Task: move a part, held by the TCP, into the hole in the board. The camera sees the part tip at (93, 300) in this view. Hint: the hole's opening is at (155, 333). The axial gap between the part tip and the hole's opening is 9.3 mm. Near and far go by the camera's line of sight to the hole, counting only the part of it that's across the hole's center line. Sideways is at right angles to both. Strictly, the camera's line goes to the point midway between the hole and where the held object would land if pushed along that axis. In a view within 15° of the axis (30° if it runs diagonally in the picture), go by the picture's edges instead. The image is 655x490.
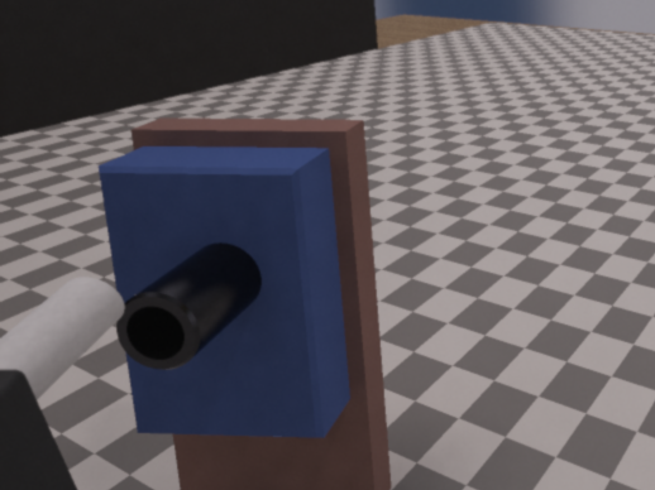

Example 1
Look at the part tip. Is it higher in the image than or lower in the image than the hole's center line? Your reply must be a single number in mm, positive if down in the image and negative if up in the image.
-7.8
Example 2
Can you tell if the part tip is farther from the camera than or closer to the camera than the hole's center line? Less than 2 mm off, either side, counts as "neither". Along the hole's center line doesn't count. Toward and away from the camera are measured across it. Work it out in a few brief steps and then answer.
Leading end at (93, 300), hole at (155, 333)
Gap along the axis ≈ 9.3 mm
Pushed straight in, it lands at (157, 258)
Its miss has a component of 52.2 px closer to the camera
Scale that way ≈ 6.73 px/mm
Offset = 52.2 / 6.73 = 7.8 mm
=> Closer
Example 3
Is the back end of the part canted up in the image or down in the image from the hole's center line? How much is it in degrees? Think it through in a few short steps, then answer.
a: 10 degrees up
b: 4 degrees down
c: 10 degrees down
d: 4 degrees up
Leading end at (93, 300)
10 mm back along its center line: (10, 376)
If it were straight, that would be at (2, 361)
The difference has a component of 17.4 px down in the image
At about 10.16 px/mm, that's 17.4 / 10.16 = 1.7 mm
Its back end leans asin(1.7 / 10) = 10° that way, so its leading end points up in the image
=> c
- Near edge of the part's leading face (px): (112, 287)
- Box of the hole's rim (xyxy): [126, 306, 184, 359]
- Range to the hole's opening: 11.4 cm
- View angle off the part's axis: 56 degrees
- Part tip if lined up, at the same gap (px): (92, 384)
